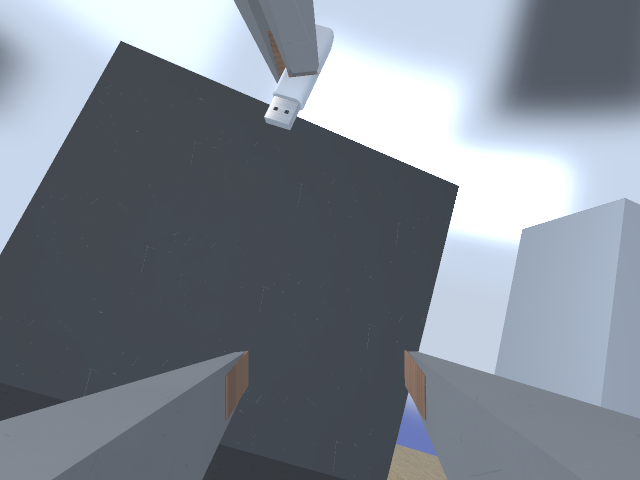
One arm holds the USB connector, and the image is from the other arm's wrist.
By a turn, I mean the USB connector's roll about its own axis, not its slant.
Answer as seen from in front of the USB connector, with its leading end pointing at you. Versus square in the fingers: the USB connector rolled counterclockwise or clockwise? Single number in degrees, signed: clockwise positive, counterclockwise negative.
-21
